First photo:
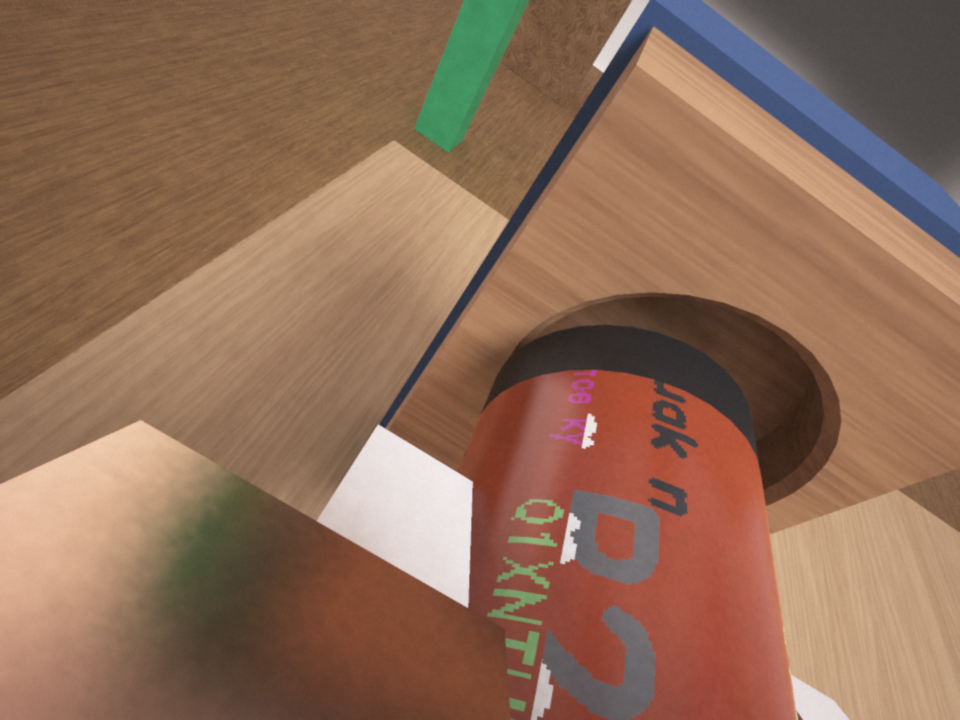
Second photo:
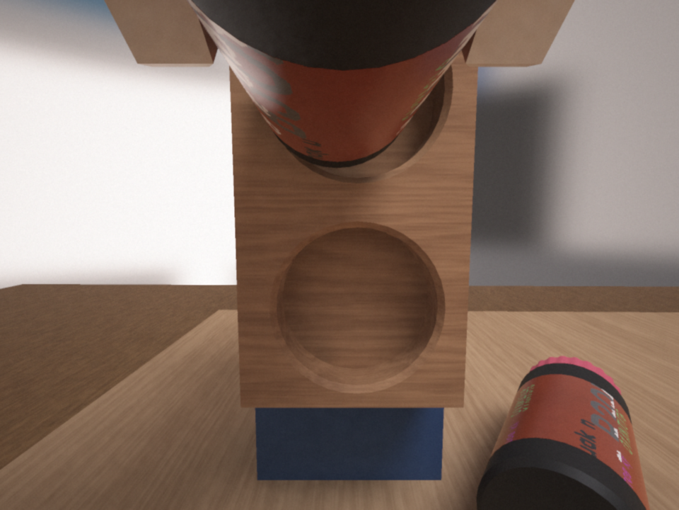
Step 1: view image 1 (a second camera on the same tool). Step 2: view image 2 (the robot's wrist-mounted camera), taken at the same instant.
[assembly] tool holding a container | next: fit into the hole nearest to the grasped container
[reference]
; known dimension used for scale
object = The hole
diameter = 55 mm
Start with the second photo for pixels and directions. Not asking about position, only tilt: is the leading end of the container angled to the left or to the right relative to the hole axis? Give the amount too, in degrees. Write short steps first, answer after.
Leading end at (336, 92)
30 mm back along its center line: (338, 40)
If it were straight, that would be at (335, 44)
The difference has a component of 2.3 px to the right
At about 4.52 px/mm, that's 2.3 / 4.52 = 0.5 mm
Its back end leans asin(0.5 / 30) = 1° that way, so its leading end points to the left
So: 1° left
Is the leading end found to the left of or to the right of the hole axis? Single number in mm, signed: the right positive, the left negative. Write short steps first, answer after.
Leading end at (336, 92), hole at (358, 87)
Gap along the axis ≈ 1.6 mm
Pushed straight in, it lands at (336, 94)
Its miss has a component of 21.4 px to the left
Scale that way ≈ 3.2 px/mm
Offset = 21.4 / 3.2 = 6.7 mm
So: -6.7
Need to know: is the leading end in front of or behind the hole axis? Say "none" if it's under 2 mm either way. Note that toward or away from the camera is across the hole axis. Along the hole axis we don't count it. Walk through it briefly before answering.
The second photo: leading end at (336, 92), hole at (358, 87)
The first photo: leading end at (611, 418), hole at (649, 425)
Let g be the gap along the axis, d the offset away from the second photo's camera, and s the offset to the right in the second photo
s ≈ -6.7 mm
In the second photo it looks -2.4 mm out along the axis: 0.34 g + 0.94 d + 0.08 s = -2.4
In the first photo it looks -0.4 mm out along the axis: 0.73 g - 0.52 d + 0.44 s = -0.4
Solving: g = 1.7 mm, d = -2.6 mm
So: in front
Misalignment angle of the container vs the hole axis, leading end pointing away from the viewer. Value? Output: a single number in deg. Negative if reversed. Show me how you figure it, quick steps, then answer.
Leading end at (336, 92)
30 mm back along its center line: (338, 40)
If it were straight, that would be at (335, 44)
The difference has a component of 3.3 px away from the viewer
At about 4.81 px/mm, that's 3.3 / 4.81 = 0.7 mm
Its back end leans asin(0.7 / 30) = 1° that way, so its leading end points toward the viewer
So: -1
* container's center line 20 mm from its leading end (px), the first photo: (598, 509)
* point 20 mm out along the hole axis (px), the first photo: (640, 517)
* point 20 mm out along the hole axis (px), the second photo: (363, 57)
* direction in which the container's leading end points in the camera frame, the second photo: [-0.02, -0.09, 1.00]
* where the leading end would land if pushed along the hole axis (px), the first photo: (612, 412)
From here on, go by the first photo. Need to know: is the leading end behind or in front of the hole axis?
in front
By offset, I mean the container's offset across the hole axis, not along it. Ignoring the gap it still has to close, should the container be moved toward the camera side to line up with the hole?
No
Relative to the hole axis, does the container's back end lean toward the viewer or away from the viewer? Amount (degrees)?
0°
